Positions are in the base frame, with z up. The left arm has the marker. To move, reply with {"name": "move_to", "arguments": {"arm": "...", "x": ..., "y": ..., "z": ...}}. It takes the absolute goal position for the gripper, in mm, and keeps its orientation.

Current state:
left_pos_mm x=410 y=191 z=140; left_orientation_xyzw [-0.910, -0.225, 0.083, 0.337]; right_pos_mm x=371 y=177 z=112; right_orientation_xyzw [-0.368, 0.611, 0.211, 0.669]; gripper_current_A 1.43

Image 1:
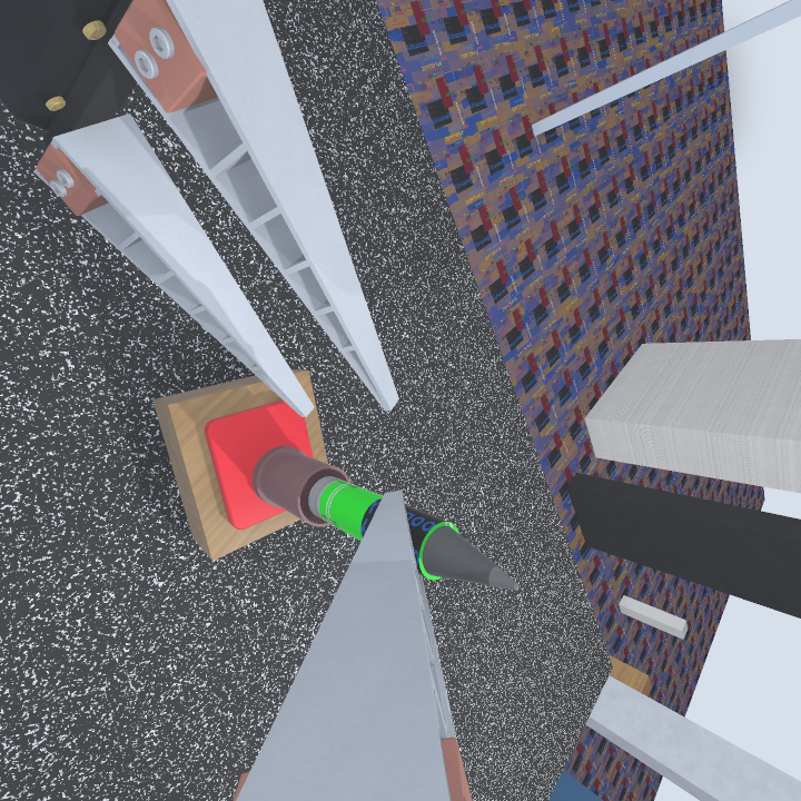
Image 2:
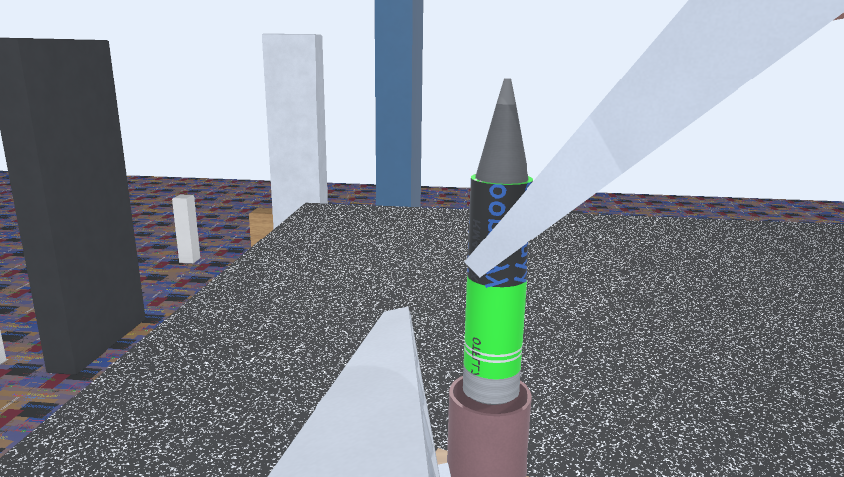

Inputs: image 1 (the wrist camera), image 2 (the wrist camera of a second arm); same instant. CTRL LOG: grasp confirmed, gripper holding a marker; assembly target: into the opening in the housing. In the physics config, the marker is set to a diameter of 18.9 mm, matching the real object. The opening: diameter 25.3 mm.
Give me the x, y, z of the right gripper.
x=371 y=177 z=112
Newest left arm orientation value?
[-0.910, -0.225, 0.083, 0.337]
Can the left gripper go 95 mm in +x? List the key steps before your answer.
Now at x=410 y=191 z=140
Move by x=95 y=0 z=0
x: 410 + 95 = 505
y: 191 + 0 = 191
z: 140 + 0 = 140
Answer: {"name": "move_to", "arguments": {"arm": "left", "x": 505, "y": 191, "z": 140}}
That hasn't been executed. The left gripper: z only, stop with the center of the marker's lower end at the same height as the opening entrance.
{"name": "move_to", "arguments": {"arm": "left", "x": 410, "y": 191, "z": 139}}
